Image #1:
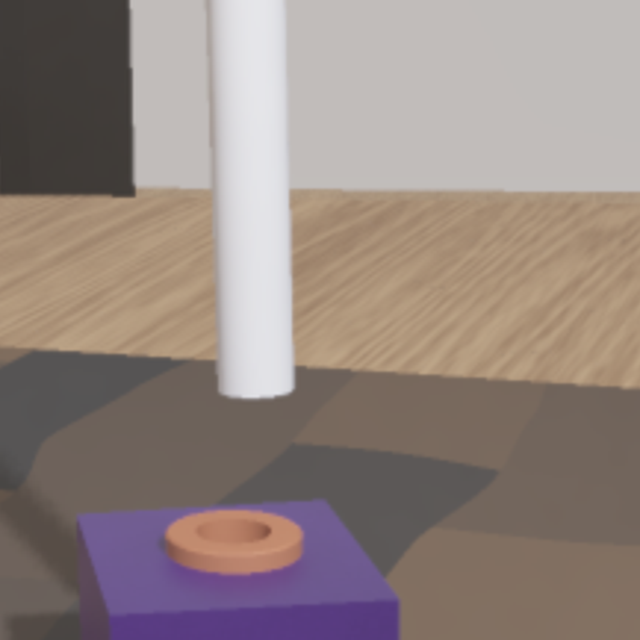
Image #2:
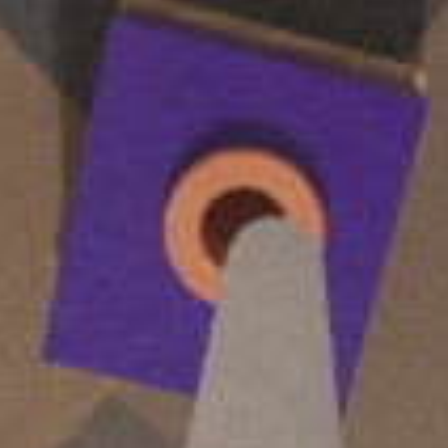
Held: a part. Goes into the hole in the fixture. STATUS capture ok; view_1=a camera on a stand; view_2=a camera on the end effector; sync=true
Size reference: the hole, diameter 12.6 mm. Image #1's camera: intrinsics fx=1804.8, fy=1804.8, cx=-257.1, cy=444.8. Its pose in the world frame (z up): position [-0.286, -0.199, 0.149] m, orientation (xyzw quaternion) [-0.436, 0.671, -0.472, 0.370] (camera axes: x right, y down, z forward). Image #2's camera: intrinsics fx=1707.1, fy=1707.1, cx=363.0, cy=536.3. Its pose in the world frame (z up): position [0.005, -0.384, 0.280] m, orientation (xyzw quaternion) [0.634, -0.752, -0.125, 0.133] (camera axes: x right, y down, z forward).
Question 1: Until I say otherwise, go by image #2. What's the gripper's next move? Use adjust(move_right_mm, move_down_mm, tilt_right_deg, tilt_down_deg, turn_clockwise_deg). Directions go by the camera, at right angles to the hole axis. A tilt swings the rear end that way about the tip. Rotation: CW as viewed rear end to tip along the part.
adjust(-4.4, 0.3, 0, 2, 0)

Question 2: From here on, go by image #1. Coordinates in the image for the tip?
(255, 388)

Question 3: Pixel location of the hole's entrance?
(233, 531)

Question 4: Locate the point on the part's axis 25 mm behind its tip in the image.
(251, 240)

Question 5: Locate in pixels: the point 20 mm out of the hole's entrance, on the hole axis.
(232, 418)

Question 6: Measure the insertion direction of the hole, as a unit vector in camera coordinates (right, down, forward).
[0.09, 0.96, 0.28]

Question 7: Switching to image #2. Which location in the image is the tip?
(274, 266)

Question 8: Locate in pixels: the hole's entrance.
(244, 231)

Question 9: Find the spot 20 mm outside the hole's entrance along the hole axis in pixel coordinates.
(241, 261)

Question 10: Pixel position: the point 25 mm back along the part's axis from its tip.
(272, 303)

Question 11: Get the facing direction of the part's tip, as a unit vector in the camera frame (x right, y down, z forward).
[-0.04, -0.32, 0.95]

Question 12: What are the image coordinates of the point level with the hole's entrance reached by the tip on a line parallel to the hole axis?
(275, 229)

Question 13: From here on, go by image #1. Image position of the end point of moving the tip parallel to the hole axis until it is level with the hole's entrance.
(256, 526)

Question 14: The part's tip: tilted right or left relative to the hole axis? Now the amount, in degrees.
1.1 degrees right

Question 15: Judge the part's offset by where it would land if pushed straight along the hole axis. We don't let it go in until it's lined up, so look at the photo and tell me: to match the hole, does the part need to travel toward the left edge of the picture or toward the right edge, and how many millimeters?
Toward the left edge, 3.8 mm
